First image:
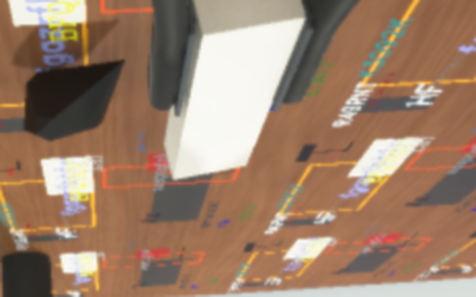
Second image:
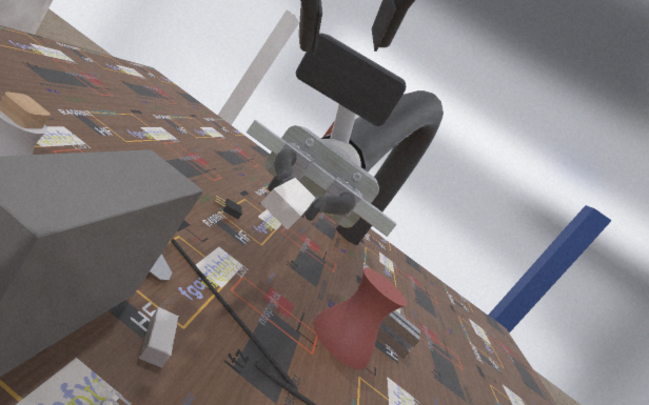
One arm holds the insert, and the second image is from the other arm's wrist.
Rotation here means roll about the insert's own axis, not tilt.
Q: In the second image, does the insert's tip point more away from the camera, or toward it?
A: Toward

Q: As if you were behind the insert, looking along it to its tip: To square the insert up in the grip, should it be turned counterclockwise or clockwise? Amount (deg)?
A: Clockwise, 8 degrees

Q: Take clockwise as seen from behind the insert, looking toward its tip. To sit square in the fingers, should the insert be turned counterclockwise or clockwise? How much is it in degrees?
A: Clockwise, 8 degrees

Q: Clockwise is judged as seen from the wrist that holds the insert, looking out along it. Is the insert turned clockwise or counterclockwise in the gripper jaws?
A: Counterclockwise
